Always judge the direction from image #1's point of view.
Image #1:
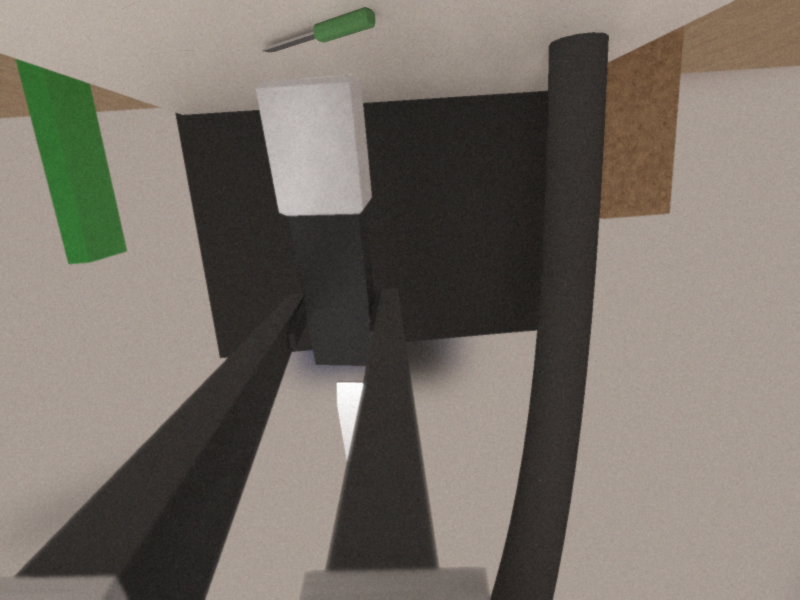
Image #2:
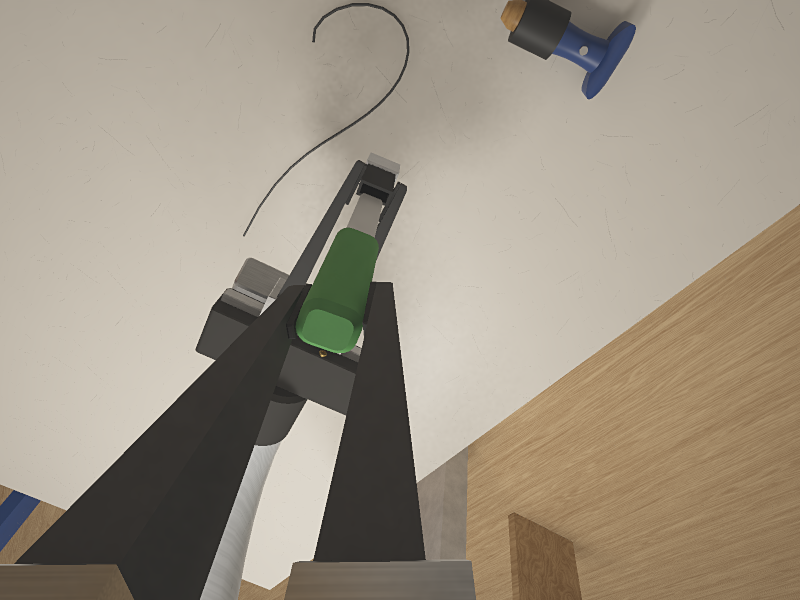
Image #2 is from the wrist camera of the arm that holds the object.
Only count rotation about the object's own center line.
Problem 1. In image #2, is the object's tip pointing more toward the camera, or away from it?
away
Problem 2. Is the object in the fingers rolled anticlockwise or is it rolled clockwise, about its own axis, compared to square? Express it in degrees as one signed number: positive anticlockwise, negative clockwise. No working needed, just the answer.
+25
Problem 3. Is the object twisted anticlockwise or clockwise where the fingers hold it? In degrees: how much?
25 deg anticlockwise
